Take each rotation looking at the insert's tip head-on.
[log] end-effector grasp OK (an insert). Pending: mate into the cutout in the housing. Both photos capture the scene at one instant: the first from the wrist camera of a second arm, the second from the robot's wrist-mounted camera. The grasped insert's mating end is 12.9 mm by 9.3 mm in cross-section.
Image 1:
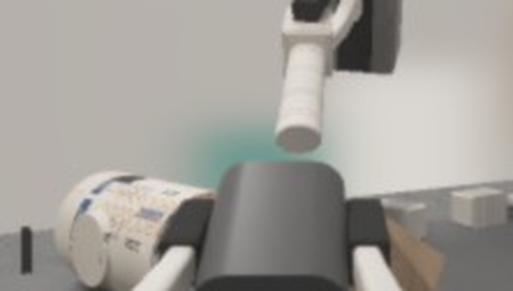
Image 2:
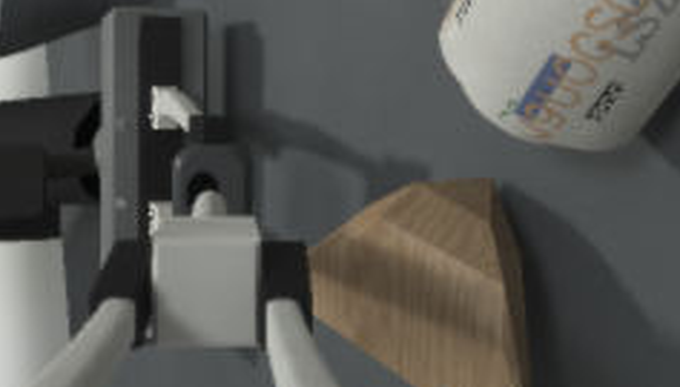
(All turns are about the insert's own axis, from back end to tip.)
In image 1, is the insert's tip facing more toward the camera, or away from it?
toward

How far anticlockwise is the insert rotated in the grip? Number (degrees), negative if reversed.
0
